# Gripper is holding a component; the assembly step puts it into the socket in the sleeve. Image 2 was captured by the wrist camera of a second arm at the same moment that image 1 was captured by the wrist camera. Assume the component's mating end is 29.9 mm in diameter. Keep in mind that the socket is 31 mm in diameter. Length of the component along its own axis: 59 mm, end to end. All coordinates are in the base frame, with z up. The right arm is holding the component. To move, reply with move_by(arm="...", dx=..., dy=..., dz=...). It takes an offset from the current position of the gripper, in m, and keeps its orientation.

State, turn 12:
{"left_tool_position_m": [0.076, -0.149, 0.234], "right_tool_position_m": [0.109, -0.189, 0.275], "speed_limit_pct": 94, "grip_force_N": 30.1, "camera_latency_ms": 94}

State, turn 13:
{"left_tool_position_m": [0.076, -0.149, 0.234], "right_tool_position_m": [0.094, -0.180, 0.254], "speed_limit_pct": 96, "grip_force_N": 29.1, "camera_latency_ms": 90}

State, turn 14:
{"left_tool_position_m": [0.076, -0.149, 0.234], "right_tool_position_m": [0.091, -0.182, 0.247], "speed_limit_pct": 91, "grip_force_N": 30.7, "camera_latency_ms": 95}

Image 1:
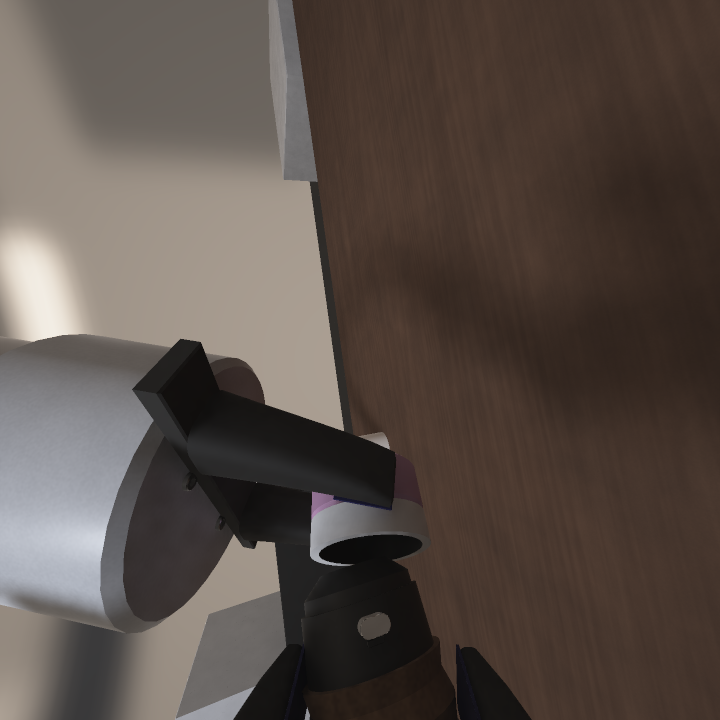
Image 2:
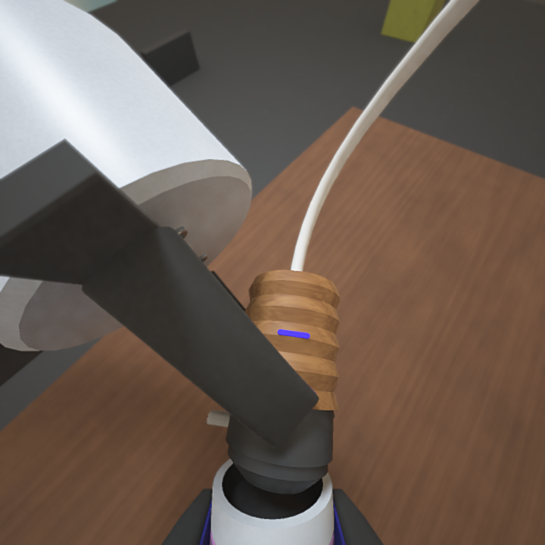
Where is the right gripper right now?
[0.091, -0.182, 0.247]
